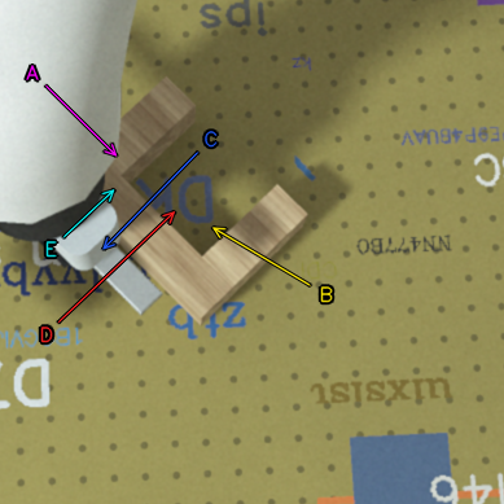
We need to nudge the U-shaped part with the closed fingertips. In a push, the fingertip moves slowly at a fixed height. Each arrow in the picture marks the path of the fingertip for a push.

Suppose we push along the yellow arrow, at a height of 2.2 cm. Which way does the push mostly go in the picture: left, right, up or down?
left

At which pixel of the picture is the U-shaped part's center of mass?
(173, 211)

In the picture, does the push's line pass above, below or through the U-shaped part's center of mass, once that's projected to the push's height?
Through it

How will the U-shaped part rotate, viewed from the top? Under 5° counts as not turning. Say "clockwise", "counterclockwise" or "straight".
straight
